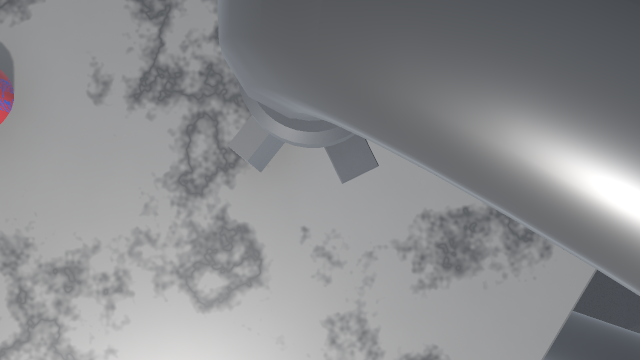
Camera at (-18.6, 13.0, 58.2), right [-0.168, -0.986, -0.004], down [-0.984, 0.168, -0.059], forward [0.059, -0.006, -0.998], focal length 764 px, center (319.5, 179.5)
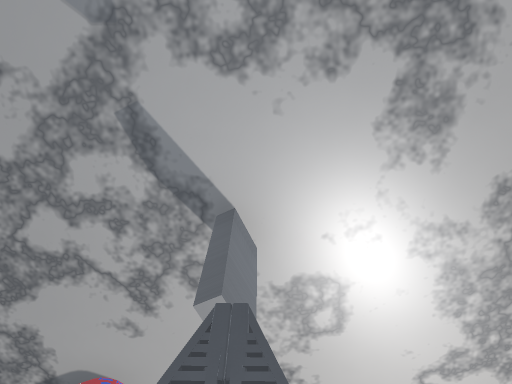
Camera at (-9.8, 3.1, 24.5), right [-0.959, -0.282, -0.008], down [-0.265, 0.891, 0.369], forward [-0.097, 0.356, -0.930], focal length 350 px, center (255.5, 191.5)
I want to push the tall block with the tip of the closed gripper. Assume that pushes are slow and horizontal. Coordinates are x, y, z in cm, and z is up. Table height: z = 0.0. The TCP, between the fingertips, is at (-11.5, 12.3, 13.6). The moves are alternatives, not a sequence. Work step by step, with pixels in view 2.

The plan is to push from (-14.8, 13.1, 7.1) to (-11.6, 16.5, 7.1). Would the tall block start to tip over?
Center of mass: (232, 270)
Path: (292, 259) to (223, 292)
The push is 7.1 cm up, and the edge of the base is 0.9 cm past the center of mass.
Tipping takes table friction over about 0.1, and most tables have more.
Answer: Yes

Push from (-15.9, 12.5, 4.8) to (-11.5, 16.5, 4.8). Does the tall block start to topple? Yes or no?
Center of mass: (232, 270)
Path: (308, 236) to (225, 270)
The push is 4.8 cm up, and the edge of the base is 0.8 cm past the center of mass.
Tipping takes table friction over about 0.2, and most tables have more.
Answer: Yes
